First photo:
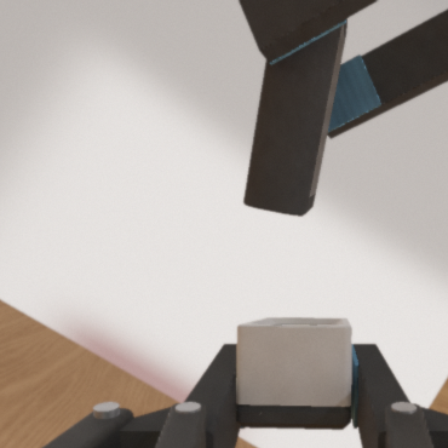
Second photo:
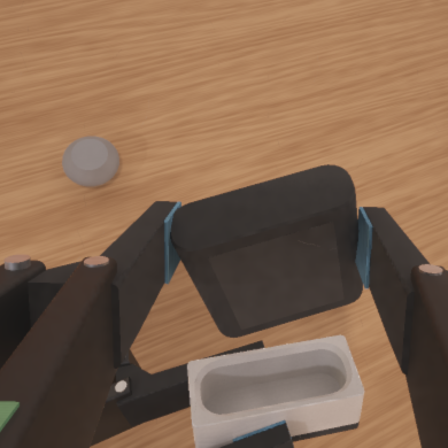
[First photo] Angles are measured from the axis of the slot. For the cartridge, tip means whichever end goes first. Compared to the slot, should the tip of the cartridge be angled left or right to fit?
Right.
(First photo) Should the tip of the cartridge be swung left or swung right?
It should be swung right.
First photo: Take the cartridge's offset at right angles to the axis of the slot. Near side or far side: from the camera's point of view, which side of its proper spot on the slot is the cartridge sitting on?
Far side
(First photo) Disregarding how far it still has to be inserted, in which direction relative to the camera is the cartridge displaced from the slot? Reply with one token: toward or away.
away
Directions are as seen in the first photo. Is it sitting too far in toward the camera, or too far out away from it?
Too far out away from it
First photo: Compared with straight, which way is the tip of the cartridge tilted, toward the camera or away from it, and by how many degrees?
Away from the camera, 13°
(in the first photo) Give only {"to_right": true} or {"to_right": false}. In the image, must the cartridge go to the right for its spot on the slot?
{"to_right": true}
